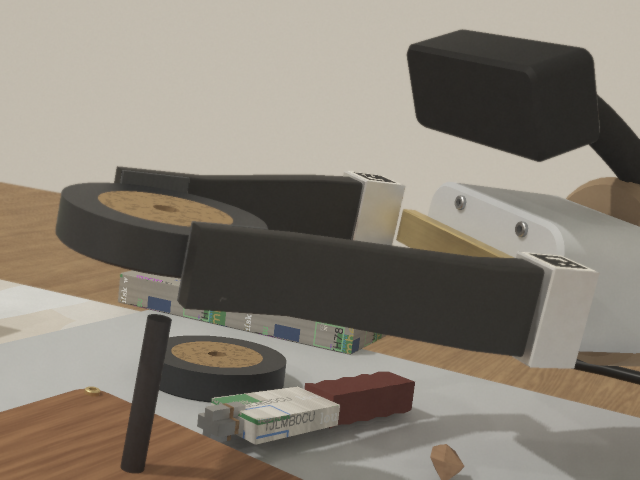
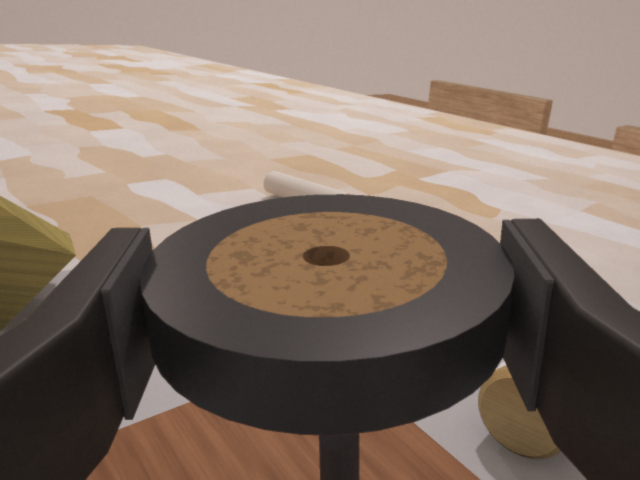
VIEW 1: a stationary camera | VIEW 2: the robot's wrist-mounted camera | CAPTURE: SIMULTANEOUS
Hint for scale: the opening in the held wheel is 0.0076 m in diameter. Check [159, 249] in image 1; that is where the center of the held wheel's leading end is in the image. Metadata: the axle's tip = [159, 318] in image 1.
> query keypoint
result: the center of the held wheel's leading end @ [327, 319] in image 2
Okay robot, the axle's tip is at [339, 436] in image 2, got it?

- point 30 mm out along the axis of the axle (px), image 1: [177, 217]
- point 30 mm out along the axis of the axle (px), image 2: [336, 283]
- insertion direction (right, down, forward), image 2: [0.02, 0.91, 0.41]
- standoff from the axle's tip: 20.9 mm
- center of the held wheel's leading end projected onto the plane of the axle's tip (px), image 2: [329, 419]
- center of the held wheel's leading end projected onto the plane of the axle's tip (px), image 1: [146, 319]
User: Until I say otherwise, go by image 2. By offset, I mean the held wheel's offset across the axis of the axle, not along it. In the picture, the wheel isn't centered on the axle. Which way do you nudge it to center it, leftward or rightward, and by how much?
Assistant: Rightward, 1.6 mm
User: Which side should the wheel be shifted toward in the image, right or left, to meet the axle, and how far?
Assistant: Right, 1.6 mm
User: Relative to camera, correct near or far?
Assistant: Near
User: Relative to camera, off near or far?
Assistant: Far
